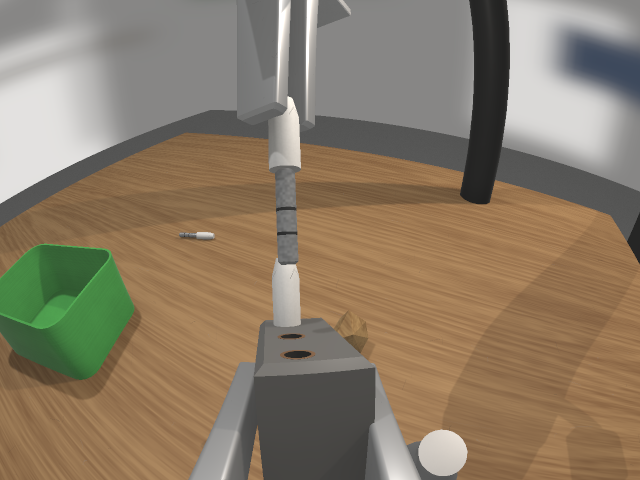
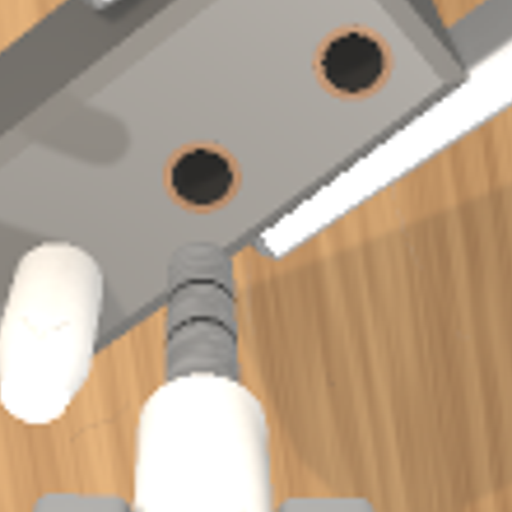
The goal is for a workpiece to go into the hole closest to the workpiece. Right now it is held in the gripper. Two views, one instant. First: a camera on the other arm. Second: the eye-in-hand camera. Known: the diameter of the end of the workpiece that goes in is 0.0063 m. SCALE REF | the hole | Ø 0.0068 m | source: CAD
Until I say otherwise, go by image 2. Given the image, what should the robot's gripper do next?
It's lined up and straight, so slide it straight in.
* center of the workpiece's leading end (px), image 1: (288, 264)
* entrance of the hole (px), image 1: (291, 336)
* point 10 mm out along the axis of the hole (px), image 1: (290, 305)
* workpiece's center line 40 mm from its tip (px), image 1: (284, 140)
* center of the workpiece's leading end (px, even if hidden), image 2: (200, 266)
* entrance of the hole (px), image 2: (201, 177)
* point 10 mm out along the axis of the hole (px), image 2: (200, 213)
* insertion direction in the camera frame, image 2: [0.01, -0.22, 0.98]
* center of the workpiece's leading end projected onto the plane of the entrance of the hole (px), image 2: (203, 177)
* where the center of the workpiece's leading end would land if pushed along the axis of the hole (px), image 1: (291, 336)
